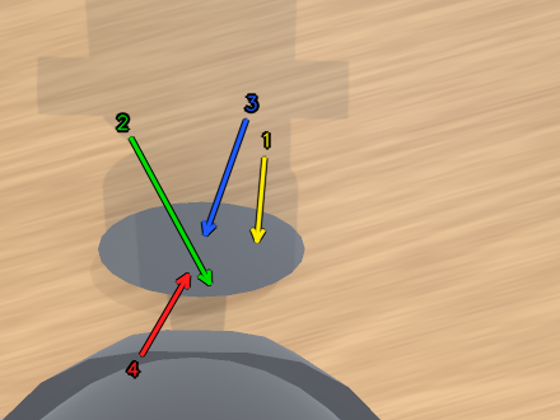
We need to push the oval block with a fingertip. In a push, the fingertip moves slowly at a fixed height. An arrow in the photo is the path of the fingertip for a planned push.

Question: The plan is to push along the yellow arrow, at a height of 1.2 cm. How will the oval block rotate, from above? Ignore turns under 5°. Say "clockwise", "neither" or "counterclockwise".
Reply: clockwise

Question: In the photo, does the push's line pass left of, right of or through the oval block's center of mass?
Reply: Right of it

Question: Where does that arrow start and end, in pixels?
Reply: From [264, 158] to [257, 240]
